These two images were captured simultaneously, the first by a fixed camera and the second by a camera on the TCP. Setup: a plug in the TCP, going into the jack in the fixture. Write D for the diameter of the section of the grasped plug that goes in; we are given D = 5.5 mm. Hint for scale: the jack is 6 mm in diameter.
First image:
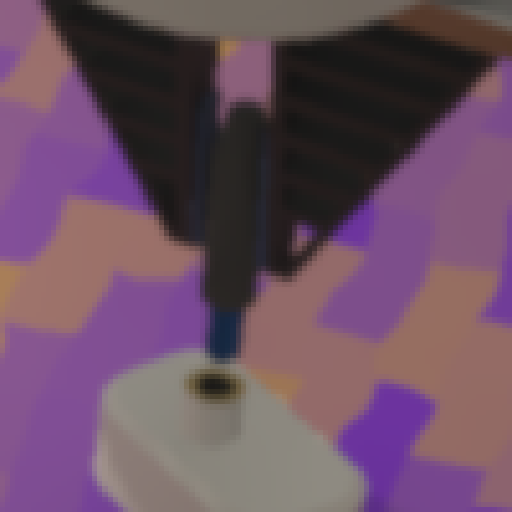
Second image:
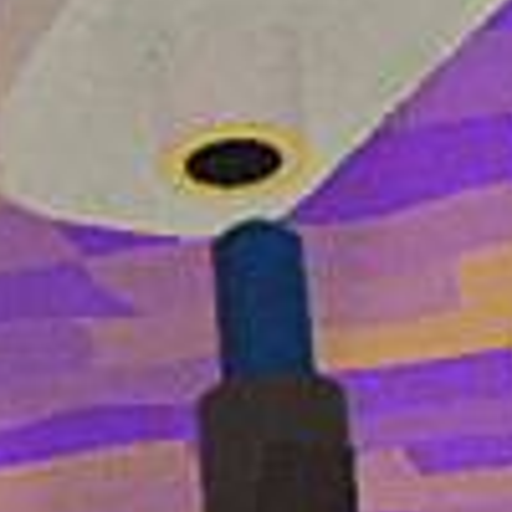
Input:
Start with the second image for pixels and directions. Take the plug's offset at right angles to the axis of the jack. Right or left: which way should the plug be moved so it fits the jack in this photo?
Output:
left
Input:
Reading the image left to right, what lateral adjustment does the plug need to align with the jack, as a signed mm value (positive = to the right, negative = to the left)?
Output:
-1 mm
